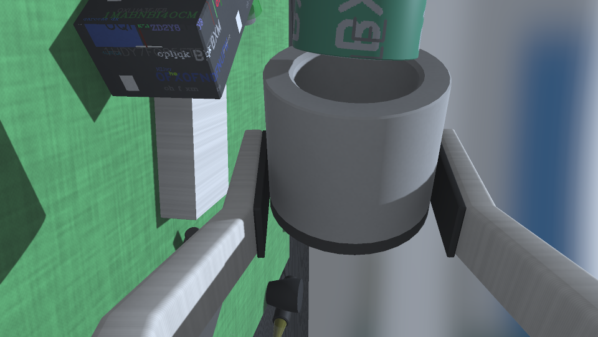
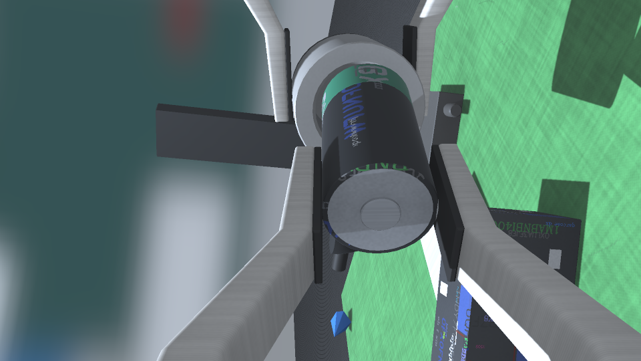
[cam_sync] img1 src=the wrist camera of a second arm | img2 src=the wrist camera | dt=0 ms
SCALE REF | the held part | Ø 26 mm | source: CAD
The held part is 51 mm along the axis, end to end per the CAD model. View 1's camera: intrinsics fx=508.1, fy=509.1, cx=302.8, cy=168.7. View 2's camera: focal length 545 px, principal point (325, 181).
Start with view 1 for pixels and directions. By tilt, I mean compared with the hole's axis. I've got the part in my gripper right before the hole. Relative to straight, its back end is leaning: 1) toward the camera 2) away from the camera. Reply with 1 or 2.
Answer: 2
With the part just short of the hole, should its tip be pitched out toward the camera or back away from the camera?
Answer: Back away from the camera
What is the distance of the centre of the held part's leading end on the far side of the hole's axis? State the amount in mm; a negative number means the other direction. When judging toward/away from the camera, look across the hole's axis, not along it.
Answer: -3
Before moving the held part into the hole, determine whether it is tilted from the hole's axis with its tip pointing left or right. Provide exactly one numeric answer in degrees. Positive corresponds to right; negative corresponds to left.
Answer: -3
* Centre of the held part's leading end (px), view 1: (354, 52)
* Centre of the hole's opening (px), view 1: (356, 70)
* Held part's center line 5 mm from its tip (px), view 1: (357, 27)
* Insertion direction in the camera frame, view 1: [0.01, 0.81, 0.59]
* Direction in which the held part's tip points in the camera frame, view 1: [-0.08, 0.94, 0.32]
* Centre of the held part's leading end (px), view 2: (366, 103)
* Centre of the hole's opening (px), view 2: (360, 110)
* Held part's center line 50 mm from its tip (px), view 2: (380, 212)
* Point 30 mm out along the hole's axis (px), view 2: (377, 134)
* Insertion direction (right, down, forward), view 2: [-0.08, -0.33, 0.94]
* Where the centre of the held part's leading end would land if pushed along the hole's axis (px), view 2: (363, 100)
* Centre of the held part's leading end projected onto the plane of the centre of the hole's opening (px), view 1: (353, 76)
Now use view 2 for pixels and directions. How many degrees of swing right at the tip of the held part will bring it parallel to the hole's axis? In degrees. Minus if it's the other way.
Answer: -4
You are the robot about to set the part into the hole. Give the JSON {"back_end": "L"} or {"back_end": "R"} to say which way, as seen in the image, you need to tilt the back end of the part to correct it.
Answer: {"back_end": "R"}
